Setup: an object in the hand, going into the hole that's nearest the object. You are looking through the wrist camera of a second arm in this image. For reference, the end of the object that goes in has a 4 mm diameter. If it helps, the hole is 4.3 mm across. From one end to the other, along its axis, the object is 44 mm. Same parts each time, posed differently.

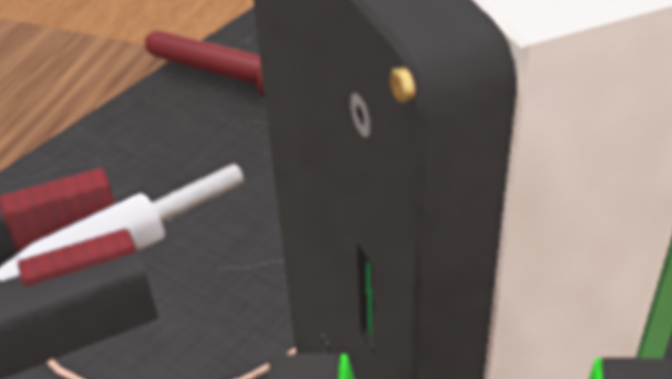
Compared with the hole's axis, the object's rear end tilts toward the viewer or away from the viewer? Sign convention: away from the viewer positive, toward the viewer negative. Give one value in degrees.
-10
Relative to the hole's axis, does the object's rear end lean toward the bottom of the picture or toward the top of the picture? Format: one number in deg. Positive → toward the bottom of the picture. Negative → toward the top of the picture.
9
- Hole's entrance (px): (360, 115)

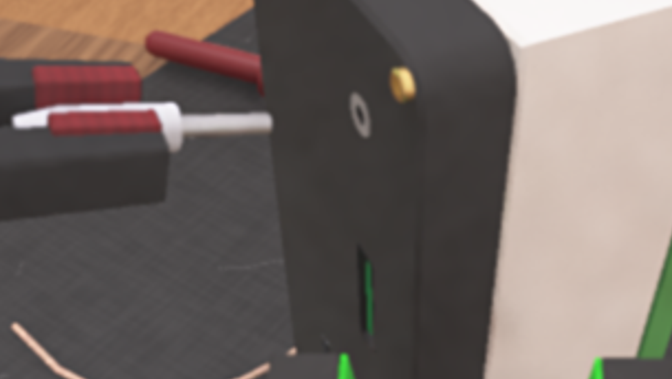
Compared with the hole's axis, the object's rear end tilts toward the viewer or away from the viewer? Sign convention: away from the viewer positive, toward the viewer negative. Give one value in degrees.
-8
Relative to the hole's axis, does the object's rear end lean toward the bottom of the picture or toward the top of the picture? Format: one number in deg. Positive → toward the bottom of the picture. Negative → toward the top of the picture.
-12
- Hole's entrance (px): (360, 115)

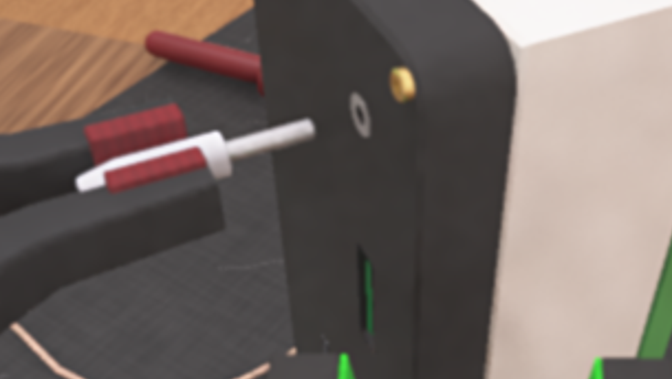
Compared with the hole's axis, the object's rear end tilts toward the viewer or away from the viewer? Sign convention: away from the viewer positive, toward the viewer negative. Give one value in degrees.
0
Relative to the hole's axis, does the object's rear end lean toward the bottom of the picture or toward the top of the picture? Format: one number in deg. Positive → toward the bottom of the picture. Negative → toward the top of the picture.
0
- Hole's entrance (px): (360, 115)

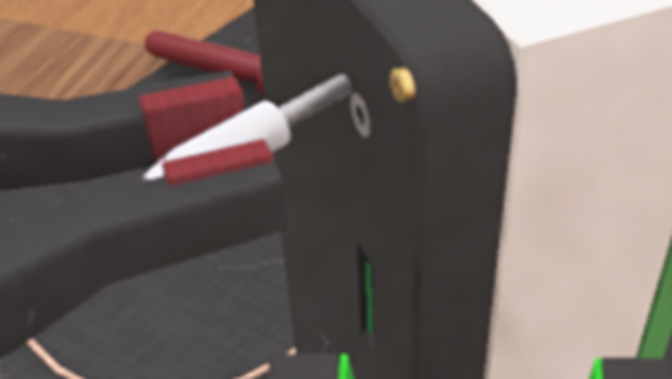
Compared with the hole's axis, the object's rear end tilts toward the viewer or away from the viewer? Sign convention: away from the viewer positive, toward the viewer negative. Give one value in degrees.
-16
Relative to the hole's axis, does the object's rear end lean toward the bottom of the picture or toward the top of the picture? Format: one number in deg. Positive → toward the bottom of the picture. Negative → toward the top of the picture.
12
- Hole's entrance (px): (360, 115)

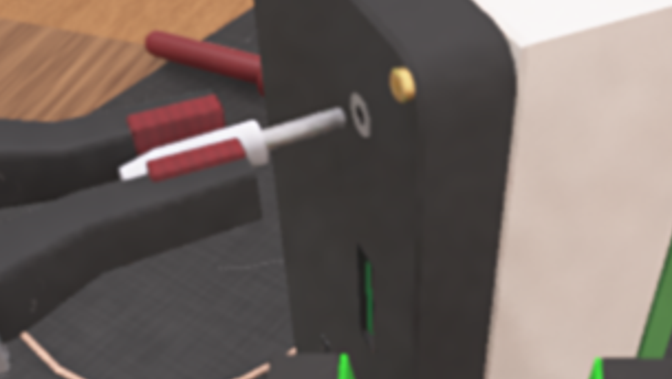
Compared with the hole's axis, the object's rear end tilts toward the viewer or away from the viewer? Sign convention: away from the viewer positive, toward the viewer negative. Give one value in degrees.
-2
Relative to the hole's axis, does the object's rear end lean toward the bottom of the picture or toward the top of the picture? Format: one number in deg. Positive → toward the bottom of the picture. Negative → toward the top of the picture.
1
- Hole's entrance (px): (360, 115)

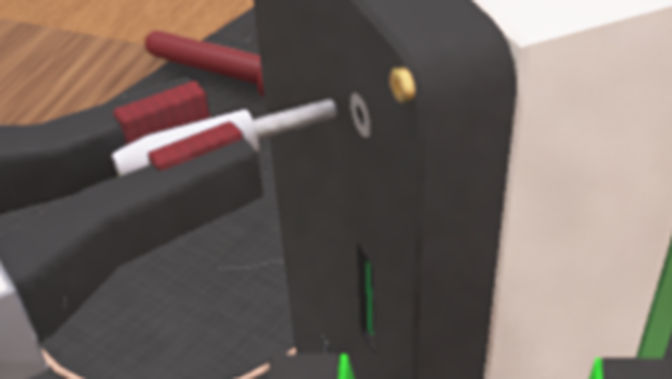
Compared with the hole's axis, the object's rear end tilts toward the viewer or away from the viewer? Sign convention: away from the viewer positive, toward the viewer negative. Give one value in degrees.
0
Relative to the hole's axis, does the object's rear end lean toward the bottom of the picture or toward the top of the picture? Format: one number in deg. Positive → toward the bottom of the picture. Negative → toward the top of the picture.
0
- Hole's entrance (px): (360, 115)

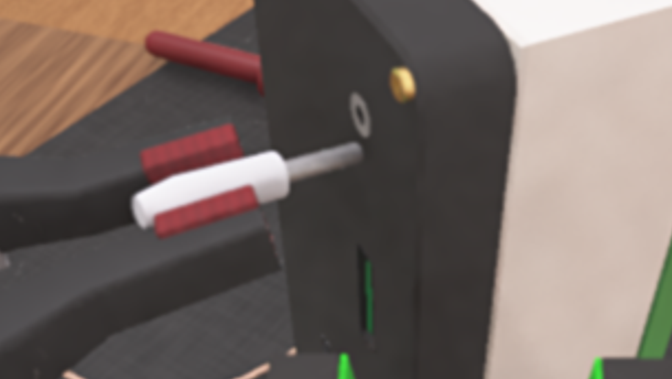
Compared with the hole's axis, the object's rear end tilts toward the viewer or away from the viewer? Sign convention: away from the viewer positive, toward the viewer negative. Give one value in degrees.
-12
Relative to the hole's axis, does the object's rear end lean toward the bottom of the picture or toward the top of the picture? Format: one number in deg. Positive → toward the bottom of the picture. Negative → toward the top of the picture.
-1
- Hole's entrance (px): (360, 115)

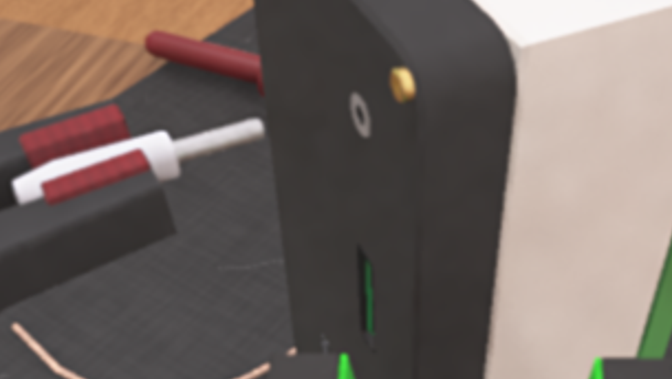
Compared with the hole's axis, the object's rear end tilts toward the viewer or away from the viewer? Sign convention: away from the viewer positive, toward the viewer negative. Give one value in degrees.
-6
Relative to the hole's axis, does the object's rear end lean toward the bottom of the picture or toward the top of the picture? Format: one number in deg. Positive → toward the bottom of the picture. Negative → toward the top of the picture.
1
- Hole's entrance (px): (360, 115)
